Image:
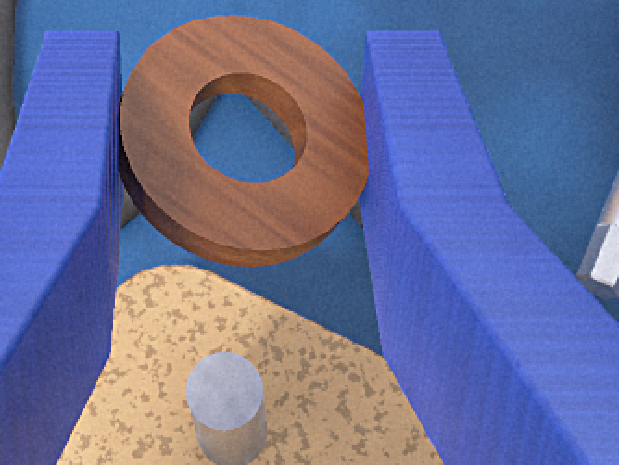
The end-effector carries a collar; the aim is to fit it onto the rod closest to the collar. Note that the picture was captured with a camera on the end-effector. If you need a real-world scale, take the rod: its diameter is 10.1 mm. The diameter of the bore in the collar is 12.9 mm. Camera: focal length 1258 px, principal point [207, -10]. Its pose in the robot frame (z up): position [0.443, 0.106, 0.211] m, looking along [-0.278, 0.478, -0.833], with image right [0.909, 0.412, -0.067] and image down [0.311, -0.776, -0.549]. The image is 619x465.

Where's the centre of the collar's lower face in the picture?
[237, 146]
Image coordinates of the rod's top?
[224, 390]
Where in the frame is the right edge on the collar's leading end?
[355, 142]
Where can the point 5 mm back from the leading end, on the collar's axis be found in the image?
[248, 126]
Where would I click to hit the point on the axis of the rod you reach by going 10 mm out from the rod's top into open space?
[219, 367]
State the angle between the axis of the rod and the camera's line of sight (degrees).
16°
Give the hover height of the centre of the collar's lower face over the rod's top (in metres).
0.0413 m
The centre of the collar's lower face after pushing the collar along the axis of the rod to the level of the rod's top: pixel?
[251, 280]
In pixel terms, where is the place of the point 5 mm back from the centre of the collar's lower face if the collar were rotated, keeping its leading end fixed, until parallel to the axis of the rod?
[235, 125]
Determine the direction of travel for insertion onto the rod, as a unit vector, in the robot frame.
[0.00, 0.00, -1.00]
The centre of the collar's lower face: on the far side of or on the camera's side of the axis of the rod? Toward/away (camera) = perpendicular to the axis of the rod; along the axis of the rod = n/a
far side
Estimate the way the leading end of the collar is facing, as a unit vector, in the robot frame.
[-0.26, -0.10, -0.96]
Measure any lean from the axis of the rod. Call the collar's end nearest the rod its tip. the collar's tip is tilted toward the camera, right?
no
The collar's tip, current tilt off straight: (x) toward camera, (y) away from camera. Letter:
y
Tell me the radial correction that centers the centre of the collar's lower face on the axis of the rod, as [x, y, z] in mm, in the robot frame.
[2.6, -15.1, 0.0]
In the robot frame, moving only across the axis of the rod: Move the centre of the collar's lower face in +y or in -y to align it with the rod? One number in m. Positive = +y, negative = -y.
-0.0151
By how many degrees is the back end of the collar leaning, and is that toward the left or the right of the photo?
16°, toward the right.
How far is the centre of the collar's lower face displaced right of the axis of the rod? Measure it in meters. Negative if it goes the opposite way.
0.0057
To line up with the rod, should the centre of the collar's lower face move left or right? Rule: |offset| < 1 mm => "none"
left
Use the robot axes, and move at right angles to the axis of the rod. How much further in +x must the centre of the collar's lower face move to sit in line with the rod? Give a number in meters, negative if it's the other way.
0.0026
